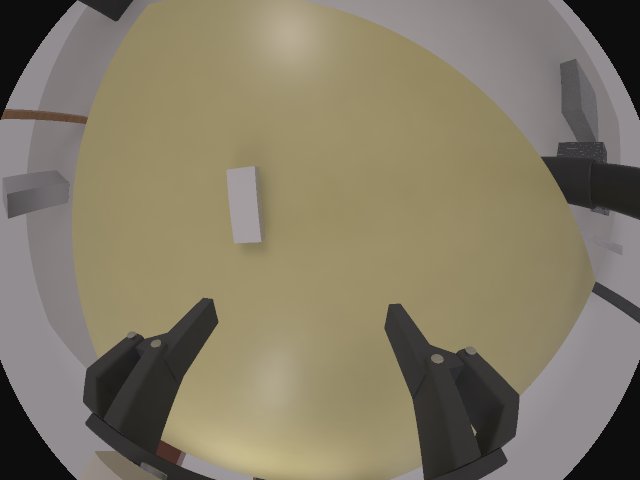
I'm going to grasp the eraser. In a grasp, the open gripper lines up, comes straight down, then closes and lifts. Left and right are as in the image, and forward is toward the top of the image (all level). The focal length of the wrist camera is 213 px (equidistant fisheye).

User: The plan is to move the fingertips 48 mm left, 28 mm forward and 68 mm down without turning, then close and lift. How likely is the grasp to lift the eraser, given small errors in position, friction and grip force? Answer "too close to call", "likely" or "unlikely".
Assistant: likely

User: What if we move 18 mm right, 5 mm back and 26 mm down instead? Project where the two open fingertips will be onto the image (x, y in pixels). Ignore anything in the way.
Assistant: (260, 298) and (401, 298)

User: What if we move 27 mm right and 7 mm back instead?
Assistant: (266, 327) and (430, 322)

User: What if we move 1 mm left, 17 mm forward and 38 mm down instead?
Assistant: (234, 257) and (371, 259)

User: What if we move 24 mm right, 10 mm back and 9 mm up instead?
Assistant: (256, 341) and (430, 336)

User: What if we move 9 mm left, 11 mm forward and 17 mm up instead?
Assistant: (180, 308) and (379, 320)

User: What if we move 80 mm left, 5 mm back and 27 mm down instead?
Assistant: (148, 284) and (246, 296)

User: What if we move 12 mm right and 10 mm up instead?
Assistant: (228, 324) and (414, 326)
